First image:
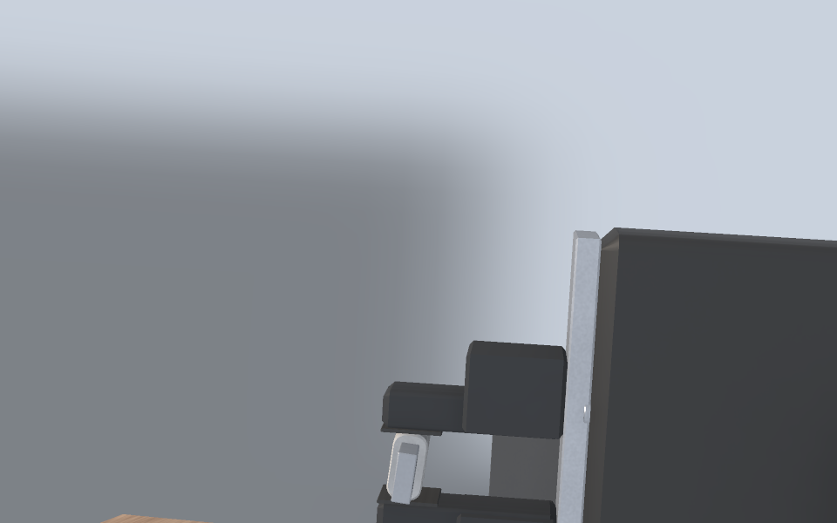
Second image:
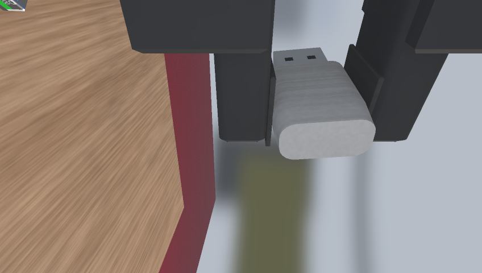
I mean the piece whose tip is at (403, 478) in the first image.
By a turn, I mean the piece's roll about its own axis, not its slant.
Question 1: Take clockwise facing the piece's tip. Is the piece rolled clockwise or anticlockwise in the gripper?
Clockwise
